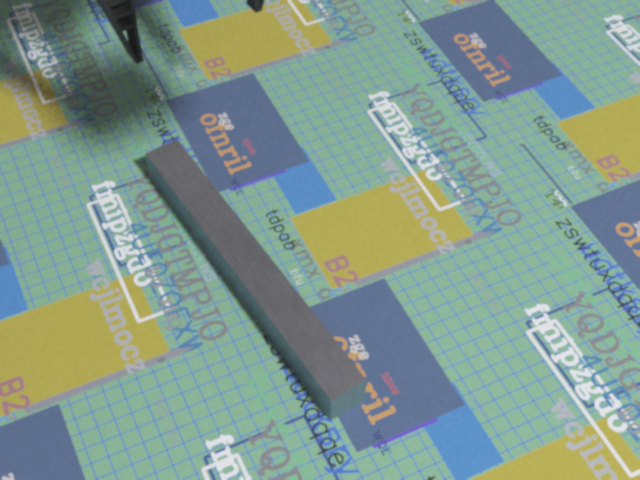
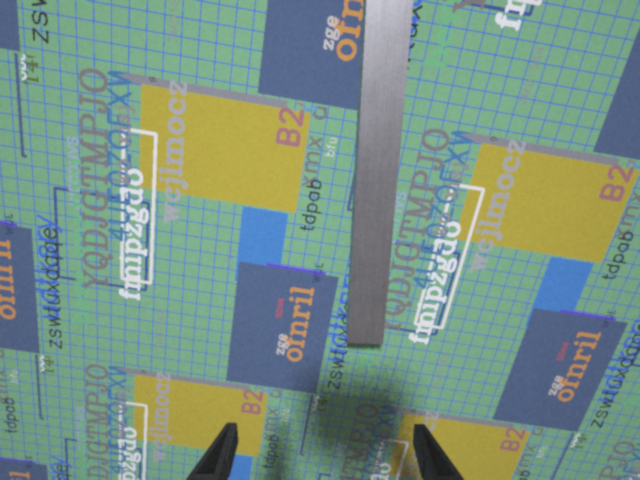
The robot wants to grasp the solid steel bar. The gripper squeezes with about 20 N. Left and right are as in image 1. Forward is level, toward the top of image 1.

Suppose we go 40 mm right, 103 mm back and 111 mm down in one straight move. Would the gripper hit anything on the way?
Yes
